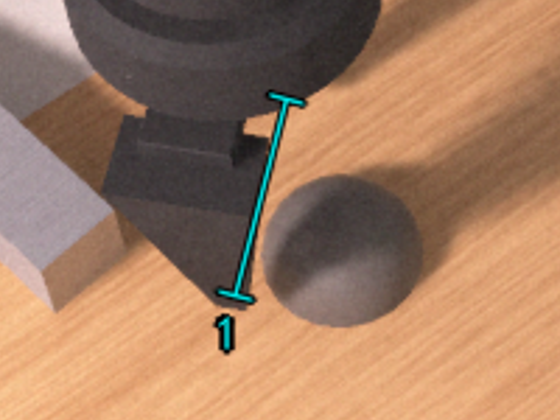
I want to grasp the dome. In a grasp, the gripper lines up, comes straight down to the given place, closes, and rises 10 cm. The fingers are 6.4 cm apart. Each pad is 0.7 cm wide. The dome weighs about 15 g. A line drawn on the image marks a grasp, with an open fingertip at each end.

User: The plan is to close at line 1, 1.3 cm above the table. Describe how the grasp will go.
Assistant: The fingers miss it, and close on air.
